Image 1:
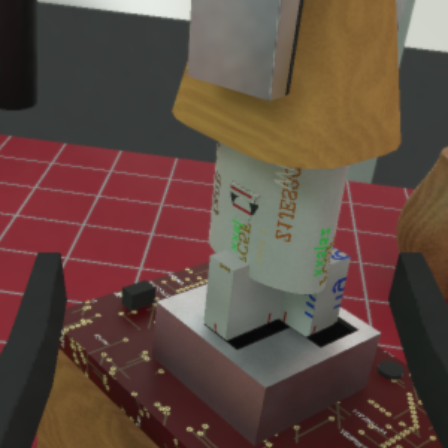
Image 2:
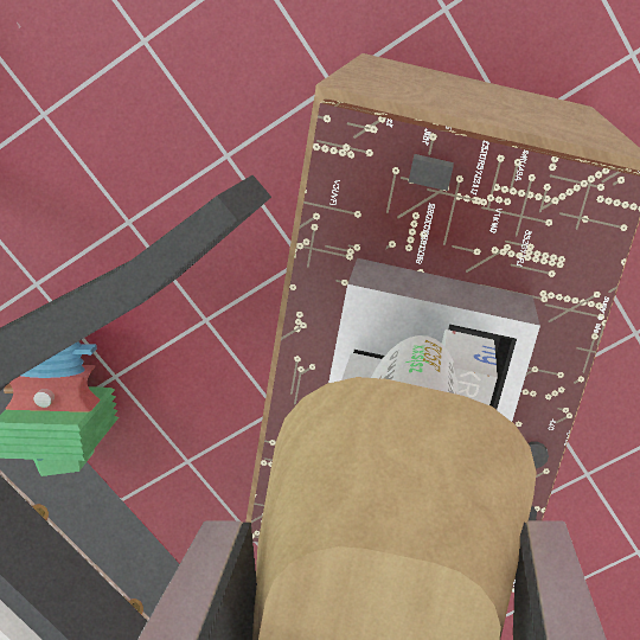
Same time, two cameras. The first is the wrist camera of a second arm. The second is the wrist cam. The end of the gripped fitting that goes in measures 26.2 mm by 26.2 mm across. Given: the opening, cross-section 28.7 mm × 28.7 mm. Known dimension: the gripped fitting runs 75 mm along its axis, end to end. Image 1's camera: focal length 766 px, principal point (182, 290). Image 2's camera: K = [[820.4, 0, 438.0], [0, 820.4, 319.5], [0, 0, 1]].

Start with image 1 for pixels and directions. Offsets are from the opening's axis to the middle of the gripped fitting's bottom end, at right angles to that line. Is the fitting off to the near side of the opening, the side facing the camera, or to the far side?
near

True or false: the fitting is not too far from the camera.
True

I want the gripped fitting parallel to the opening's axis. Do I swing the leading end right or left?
left

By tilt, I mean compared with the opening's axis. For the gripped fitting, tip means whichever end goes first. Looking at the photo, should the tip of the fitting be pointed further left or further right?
It should be pointed further left.
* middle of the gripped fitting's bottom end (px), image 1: (256, 315)
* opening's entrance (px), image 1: (268, 317)
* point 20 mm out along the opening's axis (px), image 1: (281, 242)
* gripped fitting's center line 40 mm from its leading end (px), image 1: (279, 154)
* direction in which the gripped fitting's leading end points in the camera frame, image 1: [-0.07, 0.85, 0.53]
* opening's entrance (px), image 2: (423, 391)
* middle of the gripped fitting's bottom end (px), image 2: (412, 383)
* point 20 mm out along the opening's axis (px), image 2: (419, 442)
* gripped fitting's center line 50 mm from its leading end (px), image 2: (391, 535)
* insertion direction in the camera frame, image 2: [0.02, -0.37, 0.93]
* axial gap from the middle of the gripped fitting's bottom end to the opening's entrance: 0 mm
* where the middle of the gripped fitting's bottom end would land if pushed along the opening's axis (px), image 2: (413, 382)
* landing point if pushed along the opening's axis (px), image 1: (256, 317)
